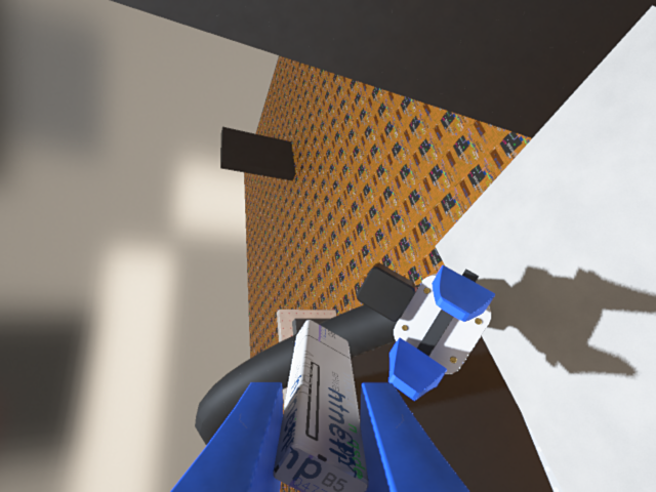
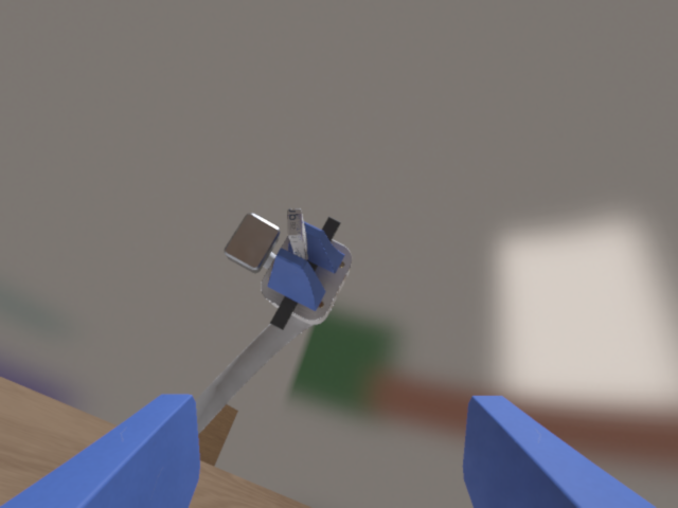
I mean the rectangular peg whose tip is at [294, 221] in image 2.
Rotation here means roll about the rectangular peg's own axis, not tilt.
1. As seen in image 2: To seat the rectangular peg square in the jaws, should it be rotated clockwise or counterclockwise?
clockwise
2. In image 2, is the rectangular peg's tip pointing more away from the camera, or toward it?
toward
